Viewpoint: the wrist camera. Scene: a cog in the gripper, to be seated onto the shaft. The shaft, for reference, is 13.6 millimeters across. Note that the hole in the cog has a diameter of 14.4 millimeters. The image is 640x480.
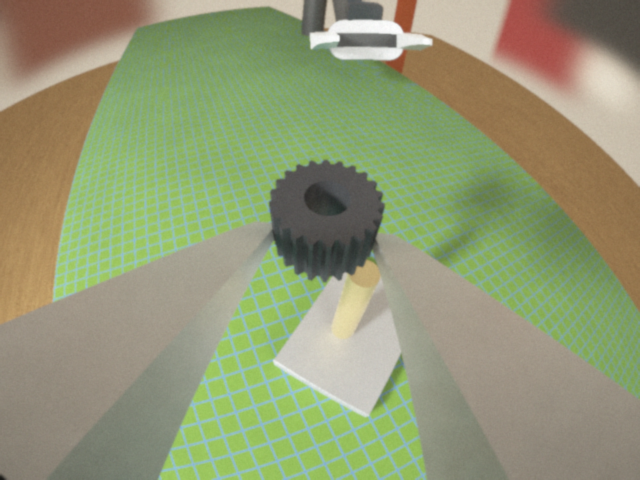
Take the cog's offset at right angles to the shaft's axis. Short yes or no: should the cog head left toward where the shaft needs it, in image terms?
No
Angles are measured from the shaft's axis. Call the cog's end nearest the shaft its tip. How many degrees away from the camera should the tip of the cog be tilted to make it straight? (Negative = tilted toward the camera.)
-4°
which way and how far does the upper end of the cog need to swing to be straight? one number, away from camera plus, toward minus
+4°
